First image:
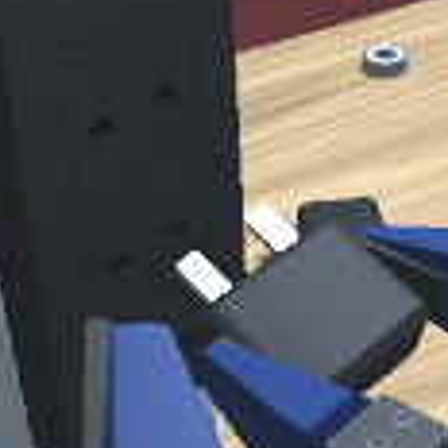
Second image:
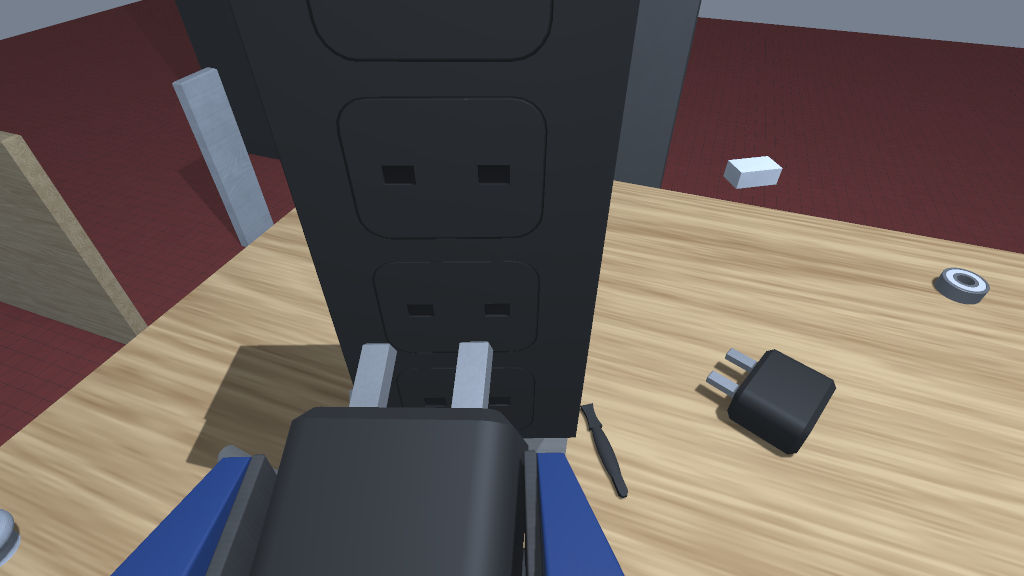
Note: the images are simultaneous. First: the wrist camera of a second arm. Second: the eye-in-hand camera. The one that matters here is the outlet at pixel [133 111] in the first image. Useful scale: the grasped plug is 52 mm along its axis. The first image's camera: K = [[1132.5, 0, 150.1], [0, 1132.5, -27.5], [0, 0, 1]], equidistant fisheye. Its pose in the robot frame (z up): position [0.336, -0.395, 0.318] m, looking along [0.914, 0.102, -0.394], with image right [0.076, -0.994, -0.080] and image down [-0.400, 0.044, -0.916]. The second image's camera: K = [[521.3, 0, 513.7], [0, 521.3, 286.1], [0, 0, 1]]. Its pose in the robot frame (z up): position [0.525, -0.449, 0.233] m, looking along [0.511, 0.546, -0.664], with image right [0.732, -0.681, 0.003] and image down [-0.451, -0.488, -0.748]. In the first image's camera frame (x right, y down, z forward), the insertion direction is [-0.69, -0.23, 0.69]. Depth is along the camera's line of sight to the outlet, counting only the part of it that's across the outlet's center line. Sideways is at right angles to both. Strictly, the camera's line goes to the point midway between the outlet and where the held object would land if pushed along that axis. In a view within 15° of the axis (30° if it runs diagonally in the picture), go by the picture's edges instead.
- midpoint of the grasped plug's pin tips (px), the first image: (219, 236)
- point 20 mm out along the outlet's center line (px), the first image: (189, 136)
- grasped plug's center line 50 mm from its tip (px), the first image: (358, 375)
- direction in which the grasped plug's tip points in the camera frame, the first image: [-0.61, -0.55, 0.57]
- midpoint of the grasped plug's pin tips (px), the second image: (427, 345)
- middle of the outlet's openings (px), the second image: (446, 175)
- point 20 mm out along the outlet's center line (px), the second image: (438, 224)
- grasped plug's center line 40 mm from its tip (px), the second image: (394, 553)
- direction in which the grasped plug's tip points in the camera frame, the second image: [0.07, -0.87, 0.48]
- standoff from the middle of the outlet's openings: 32.0 mm
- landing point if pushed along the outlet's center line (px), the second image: (440, 253)
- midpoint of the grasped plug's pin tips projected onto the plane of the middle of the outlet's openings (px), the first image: (132, 190)

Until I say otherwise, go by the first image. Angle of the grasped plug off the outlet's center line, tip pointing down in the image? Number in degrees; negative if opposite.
-17

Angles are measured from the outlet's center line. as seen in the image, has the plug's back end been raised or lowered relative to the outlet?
it's been lowered.

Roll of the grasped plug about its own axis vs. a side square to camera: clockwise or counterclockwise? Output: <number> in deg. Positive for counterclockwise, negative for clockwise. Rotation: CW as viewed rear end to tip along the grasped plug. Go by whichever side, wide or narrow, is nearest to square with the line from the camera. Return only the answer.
-23

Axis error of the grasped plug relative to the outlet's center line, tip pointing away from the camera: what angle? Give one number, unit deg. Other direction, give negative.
-10

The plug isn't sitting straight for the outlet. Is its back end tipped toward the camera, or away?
Away

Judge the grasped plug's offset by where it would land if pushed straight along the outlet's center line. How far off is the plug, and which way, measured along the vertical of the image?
18.9 mm toward the bottom

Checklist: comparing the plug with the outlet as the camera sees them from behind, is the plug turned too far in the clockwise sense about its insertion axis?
No

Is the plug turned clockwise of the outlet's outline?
No.

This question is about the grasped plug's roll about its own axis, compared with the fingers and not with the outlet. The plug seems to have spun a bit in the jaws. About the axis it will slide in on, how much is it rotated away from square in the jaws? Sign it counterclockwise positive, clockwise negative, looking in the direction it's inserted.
12°

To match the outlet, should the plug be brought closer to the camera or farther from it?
Closer

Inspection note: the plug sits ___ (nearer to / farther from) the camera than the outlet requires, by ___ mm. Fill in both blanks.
Farther from, 13.8 mm
